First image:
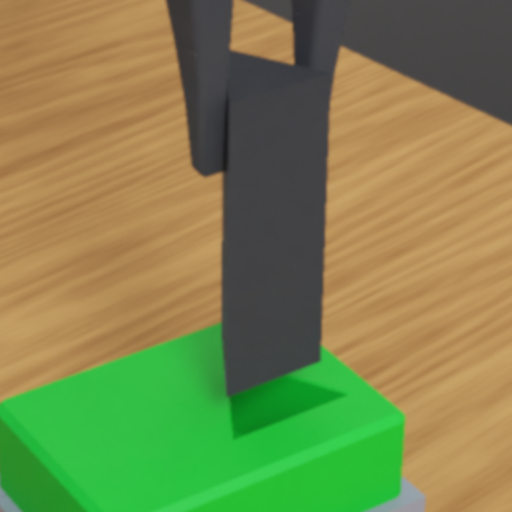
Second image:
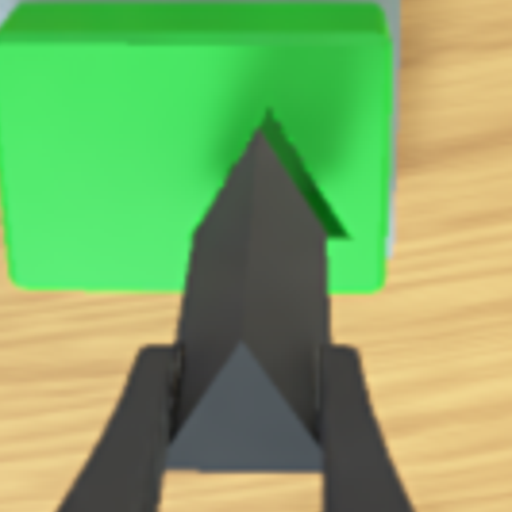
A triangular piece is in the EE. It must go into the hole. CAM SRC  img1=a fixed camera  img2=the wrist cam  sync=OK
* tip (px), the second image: (259, 199)
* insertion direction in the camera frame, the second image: [0.00, -0.29, 0.96]
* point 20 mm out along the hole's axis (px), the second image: (267, 241)
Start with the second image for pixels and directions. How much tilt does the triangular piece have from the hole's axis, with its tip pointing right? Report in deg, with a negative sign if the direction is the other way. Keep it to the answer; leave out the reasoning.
0
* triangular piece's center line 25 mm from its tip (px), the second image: (255, 258)
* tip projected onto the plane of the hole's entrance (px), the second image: (260, 182)
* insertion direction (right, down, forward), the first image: [-0.03, 0.87, 0.48]
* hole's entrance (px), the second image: (269, 196)
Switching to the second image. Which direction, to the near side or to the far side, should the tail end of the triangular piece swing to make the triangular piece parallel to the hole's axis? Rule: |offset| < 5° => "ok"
ok
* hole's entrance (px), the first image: (269, 395)
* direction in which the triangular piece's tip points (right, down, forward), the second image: [0.00, -0.29, 0.96]
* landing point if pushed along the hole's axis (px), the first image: (255, 391)
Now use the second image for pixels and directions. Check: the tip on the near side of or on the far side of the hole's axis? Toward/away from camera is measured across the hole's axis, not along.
near side
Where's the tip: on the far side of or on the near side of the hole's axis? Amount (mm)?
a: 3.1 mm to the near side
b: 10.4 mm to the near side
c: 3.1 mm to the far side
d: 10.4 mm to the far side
a
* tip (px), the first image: (256, 363)
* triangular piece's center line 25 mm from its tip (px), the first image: (257, 275)
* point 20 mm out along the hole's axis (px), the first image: (271, 326)
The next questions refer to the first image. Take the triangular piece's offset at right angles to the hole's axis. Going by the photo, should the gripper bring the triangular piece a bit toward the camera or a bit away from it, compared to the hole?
A bit toward the camera, 1.6 mm.
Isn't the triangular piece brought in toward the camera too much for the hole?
No
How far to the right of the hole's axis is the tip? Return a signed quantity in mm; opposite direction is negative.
-3.4
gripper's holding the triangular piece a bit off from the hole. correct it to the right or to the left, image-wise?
to the right
